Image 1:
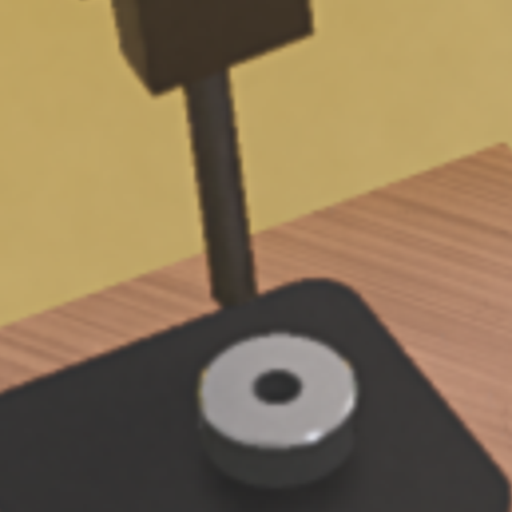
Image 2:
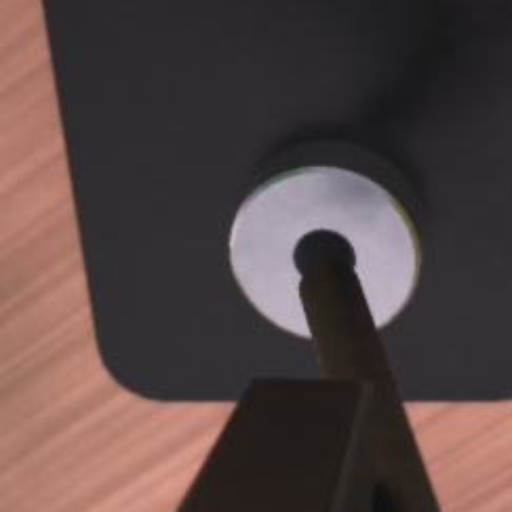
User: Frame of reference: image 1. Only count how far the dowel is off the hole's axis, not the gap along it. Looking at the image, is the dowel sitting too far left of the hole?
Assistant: Yes
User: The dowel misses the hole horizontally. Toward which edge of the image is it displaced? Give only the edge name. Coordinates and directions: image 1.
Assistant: left
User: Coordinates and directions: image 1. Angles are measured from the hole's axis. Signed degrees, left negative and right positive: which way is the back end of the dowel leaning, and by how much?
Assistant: -4.1°
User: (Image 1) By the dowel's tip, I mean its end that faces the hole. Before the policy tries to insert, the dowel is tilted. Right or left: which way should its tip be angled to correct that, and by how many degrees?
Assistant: Left, 4.1 degrees
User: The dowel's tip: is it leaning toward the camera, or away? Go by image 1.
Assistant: toward
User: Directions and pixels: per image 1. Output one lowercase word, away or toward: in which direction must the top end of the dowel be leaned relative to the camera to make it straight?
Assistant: toward
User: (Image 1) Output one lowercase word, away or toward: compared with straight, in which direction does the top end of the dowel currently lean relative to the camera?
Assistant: away
